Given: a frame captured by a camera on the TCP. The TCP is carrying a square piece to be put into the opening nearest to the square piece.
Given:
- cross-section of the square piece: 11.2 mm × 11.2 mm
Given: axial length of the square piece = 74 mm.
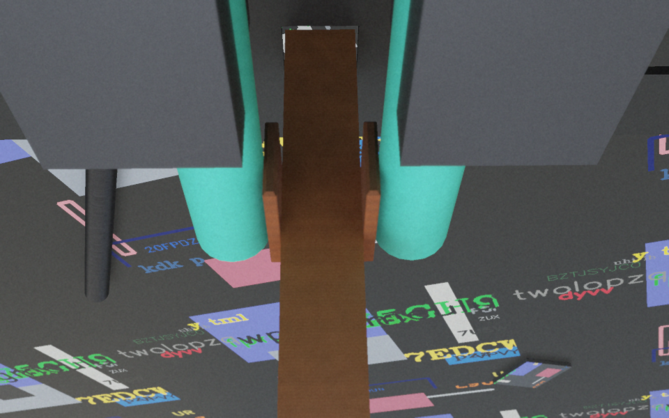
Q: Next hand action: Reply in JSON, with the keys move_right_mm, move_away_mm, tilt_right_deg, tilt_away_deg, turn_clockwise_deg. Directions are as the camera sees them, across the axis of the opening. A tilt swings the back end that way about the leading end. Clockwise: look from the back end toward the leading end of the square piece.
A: {"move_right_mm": 0.0, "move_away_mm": 0.0, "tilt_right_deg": 0, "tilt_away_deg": 0, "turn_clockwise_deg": 0}

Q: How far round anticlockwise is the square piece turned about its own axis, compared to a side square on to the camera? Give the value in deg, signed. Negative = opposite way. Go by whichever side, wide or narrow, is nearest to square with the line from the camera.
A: 0

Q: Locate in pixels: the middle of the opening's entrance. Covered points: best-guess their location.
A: (320, 52)

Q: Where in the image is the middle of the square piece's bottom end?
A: (320, 53)

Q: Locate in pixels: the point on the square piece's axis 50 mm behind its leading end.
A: (322, 336)

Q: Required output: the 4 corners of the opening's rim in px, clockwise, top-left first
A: (281, 26), (359, 25), (356, 76), (284, 77)

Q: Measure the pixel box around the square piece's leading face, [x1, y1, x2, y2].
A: [285, 29, 355, 75]

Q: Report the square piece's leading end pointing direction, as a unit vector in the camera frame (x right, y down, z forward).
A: [-0.01, -0.86, 0.51]

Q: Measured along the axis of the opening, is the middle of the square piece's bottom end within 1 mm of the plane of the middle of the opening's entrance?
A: Yes

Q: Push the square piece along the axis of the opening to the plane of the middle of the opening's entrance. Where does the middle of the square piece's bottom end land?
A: (320, 52)

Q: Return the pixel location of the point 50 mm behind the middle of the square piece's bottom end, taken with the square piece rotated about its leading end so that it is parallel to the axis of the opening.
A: (322, 337)
